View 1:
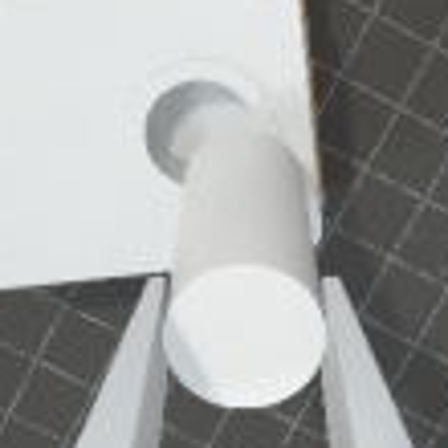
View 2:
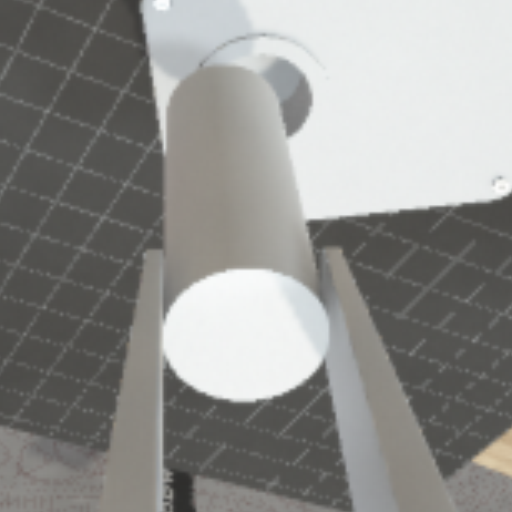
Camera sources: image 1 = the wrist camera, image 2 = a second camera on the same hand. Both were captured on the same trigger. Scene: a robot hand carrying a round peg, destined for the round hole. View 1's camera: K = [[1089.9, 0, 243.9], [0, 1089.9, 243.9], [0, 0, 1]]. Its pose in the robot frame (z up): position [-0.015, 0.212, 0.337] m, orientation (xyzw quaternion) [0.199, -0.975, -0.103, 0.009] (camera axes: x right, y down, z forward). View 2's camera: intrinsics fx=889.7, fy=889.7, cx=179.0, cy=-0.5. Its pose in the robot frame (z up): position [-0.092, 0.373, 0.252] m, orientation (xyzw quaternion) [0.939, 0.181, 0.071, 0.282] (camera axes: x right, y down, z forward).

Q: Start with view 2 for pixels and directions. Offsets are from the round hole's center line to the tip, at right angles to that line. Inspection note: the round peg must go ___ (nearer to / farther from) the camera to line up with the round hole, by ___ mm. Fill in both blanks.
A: Farther from, 7.7 mm
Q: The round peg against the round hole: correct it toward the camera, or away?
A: away
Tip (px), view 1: (244, 185)
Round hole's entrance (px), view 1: (200, 135)
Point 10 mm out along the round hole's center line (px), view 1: (199, 148)
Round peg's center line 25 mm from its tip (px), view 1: (244, 228)
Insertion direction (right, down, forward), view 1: [0.00, -0.40, 0.92]
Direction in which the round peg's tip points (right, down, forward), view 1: [0.00, -0.40, 0.92]
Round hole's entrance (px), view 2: (259, 101)
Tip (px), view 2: (223, 115)
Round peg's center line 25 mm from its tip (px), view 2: (229, 173)
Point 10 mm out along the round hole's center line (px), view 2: (263, 120)
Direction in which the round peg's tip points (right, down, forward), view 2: [-0.01, -0.37, 0.93]
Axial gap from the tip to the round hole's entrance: 18.1 mm
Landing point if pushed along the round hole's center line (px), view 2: (219, 80)
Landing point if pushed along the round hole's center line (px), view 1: (244, 159)
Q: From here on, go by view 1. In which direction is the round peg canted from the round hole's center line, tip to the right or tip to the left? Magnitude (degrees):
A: 0 degrees
